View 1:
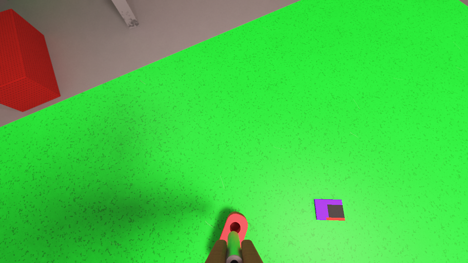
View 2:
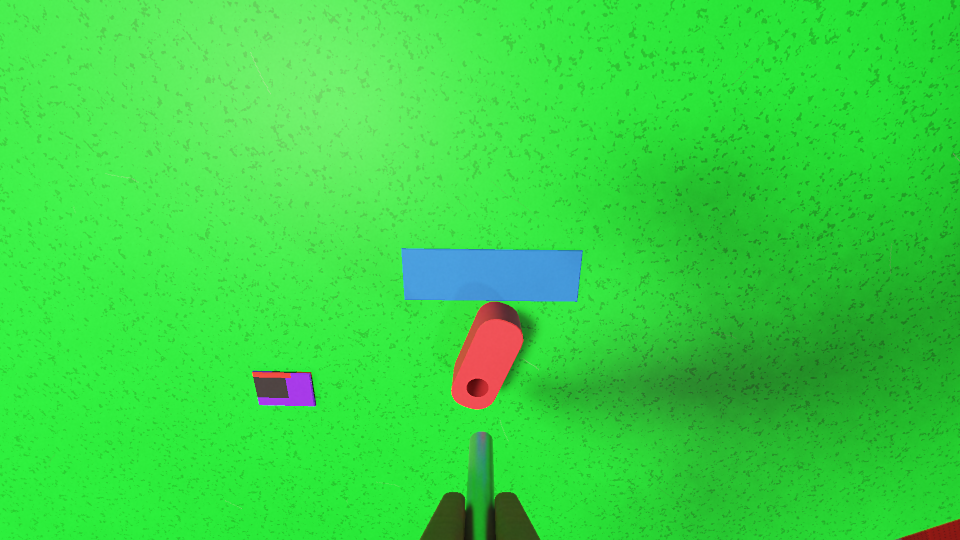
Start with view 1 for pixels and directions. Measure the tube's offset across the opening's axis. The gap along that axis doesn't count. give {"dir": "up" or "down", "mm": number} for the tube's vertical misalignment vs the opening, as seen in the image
{"dir": "down", "mm": 1}
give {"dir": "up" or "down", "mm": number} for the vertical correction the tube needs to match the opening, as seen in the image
{"dir": "up", "mm": 1}
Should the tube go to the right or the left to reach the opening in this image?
The right
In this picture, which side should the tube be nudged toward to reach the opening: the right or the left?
It should be nudged toward the right.
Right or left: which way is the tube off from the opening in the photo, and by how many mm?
Left, 2 mm
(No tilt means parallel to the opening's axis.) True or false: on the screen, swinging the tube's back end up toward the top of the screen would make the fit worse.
False
